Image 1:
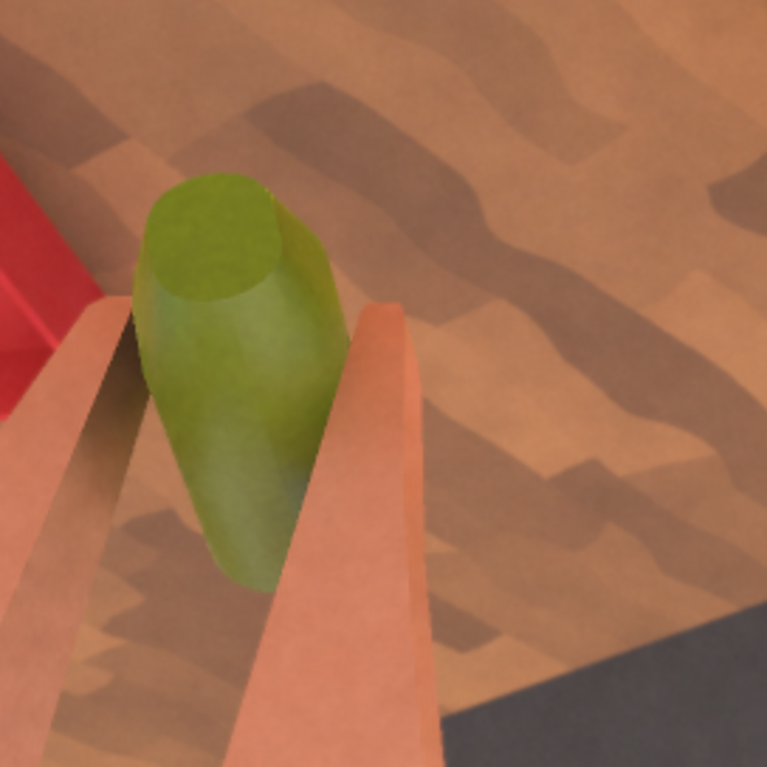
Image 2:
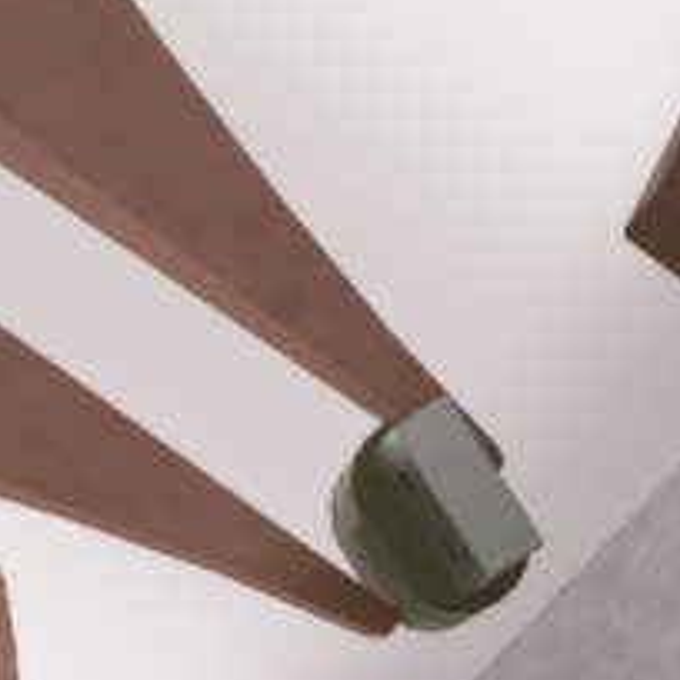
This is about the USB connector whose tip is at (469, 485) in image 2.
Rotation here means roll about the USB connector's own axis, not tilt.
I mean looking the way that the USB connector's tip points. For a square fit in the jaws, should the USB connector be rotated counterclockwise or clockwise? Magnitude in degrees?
clockwise, 23.1 degrees
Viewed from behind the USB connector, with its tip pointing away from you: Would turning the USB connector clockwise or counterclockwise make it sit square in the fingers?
clockwise
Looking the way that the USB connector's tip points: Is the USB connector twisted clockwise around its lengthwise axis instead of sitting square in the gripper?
no
